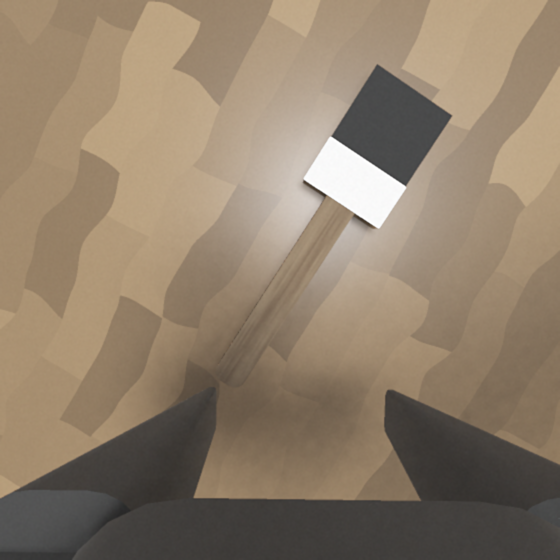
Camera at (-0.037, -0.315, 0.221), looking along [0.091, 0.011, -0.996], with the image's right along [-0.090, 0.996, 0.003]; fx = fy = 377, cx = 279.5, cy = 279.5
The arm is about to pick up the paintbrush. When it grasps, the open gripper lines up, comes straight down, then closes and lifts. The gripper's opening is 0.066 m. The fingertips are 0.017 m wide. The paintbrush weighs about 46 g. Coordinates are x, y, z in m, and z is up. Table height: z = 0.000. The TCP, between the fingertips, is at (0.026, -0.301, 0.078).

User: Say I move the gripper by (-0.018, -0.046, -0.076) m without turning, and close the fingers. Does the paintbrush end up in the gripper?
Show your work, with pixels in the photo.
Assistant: Open fingertips: (161, 316) and (274, 318)
Their height above the table: 0.002 m
Way in: a finger hits the paintbrush at (279, 310).
Answer: No.

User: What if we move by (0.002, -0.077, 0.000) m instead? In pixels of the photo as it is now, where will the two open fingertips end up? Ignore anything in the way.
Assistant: (19, 395) and (188, 397)

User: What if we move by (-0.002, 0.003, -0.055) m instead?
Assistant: (239, 361) and (362, 362)
